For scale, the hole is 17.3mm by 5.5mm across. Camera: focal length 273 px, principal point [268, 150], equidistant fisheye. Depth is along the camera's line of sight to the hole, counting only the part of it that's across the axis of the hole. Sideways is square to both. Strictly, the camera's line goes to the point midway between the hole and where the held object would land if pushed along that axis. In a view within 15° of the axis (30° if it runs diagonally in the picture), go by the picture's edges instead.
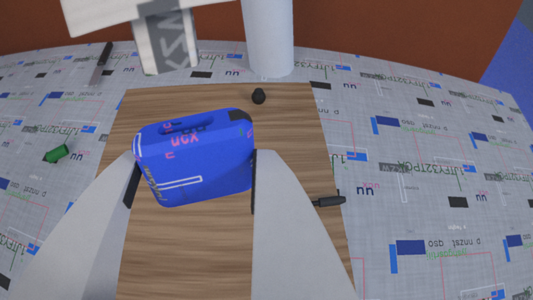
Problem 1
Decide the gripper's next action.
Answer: It's lined up and straight, so push it straight in.

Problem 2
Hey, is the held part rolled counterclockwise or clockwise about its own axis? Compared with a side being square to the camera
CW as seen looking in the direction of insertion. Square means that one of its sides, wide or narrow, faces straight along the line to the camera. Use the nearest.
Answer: Clockwise

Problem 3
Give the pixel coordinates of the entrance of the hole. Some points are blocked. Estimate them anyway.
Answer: [185, 124]

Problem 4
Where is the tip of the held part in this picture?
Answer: [171, 68]

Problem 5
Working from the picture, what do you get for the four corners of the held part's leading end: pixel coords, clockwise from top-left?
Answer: [146, 72], [198, 60], [198, 65], [144, 77]

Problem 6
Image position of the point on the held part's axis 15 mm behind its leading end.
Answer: [160, 13]

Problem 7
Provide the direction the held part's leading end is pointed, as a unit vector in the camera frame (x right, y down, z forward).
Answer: [0.02, 0.73, 0.69]

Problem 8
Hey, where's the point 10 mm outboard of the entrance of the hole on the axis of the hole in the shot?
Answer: [178, 95]

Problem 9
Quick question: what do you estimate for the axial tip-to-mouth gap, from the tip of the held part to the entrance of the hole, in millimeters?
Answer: 18.4 mm

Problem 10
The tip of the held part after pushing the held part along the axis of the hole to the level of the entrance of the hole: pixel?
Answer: [185, 124]

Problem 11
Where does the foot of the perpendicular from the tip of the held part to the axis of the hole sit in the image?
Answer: [171, 68]

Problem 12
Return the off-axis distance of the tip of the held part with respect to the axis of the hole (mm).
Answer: 0.0 mm
